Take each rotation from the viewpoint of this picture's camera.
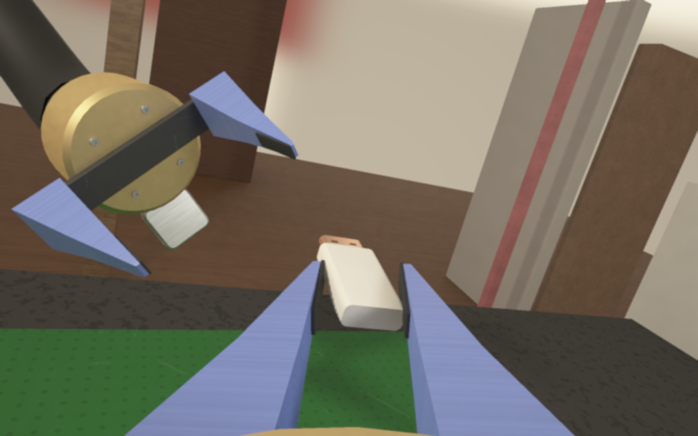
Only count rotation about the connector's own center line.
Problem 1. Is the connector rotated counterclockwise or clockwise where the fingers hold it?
Clockwise
